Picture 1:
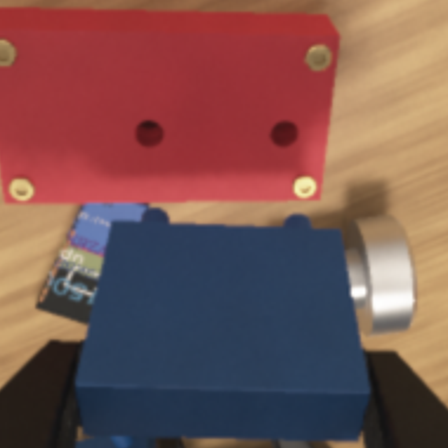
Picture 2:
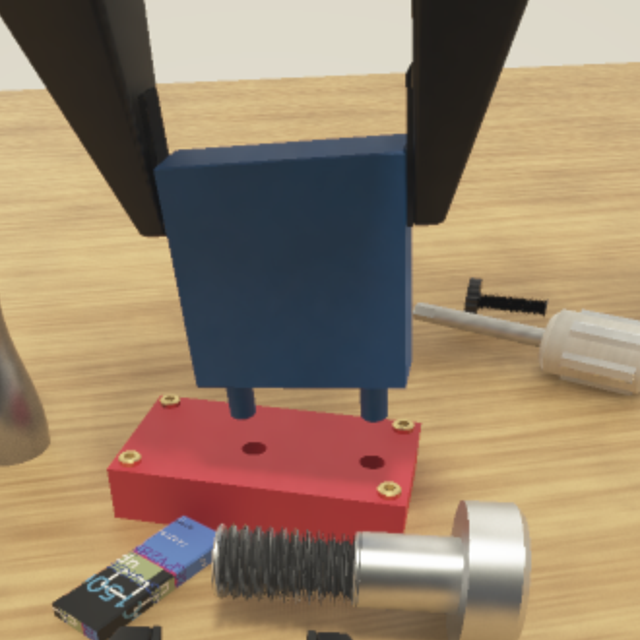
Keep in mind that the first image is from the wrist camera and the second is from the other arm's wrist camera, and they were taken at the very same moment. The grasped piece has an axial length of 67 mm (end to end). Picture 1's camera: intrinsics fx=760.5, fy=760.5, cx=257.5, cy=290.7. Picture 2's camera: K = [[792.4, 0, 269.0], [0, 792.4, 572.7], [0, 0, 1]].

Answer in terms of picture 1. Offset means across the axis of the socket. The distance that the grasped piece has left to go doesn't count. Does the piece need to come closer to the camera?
Yes.
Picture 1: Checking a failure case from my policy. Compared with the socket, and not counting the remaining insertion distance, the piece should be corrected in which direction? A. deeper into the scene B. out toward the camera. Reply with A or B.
B
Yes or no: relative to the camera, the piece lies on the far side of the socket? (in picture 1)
Yes
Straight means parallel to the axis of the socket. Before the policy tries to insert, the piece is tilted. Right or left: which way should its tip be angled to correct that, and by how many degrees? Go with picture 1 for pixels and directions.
Left, 6.2 degrees
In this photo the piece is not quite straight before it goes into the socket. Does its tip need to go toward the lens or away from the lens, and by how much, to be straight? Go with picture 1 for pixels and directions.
Away from the lens, 1.7°
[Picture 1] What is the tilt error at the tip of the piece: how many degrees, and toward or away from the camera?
1.7° toward the camera
